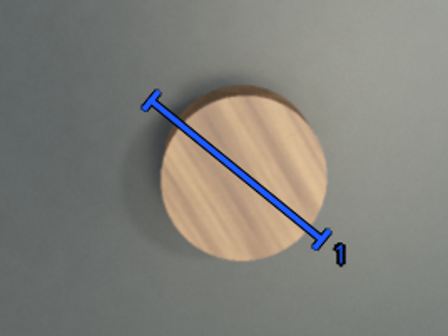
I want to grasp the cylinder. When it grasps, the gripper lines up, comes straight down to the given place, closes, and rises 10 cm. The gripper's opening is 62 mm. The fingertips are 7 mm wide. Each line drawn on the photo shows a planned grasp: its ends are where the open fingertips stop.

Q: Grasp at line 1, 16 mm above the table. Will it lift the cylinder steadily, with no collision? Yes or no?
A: Yes
